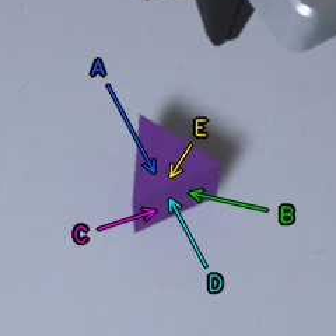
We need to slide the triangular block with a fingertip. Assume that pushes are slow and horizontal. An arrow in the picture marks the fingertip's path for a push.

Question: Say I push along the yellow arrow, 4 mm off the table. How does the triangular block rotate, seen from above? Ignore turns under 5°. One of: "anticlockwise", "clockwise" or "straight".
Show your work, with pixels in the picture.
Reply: The push goes from (191, 144) to (170, 176).
In the picture, it goes mostly down.
The center of mass is at (164, 176). Projected to the push's height, it's at (164, 189).
The push's line passes through the center of mass.
Pushing down, through the center of mass, slides it with almost no turn.
Answer: straight
